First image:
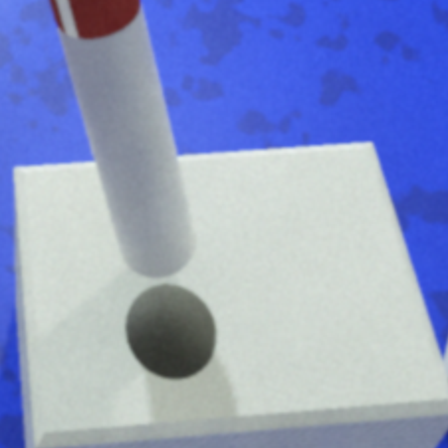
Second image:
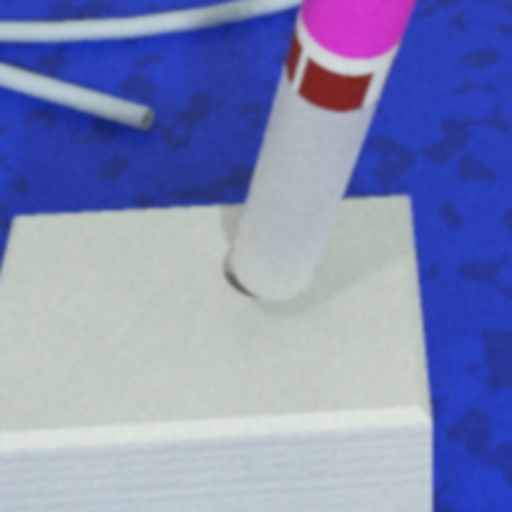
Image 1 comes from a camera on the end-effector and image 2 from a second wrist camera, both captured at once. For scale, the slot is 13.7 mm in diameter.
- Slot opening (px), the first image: (171, 330)
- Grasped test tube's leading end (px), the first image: (159, 247)
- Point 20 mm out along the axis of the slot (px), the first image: (183, 271)
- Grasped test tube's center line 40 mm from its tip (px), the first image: (106, 44)
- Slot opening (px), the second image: (269, 262)
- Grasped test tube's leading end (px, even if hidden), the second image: (272, 263)
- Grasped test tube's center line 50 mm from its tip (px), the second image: (342, 49)
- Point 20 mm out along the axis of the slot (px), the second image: (262, 157)
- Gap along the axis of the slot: 8.4 mm
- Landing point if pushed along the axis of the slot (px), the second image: (275, 307)
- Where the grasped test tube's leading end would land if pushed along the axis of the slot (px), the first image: (155, 272)
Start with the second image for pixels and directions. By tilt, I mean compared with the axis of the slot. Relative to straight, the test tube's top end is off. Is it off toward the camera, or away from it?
toward
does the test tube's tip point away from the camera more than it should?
yes
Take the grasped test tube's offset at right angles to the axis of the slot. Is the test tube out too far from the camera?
No
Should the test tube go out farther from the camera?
Yes
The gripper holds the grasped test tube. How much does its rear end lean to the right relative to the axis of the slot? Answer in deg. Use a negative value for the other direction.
11
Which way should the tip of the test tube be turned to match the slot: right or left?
Right
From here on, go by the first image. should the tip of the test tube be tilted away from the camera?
yes
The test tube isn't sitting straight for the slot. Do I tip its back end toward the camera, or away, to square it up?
Toward
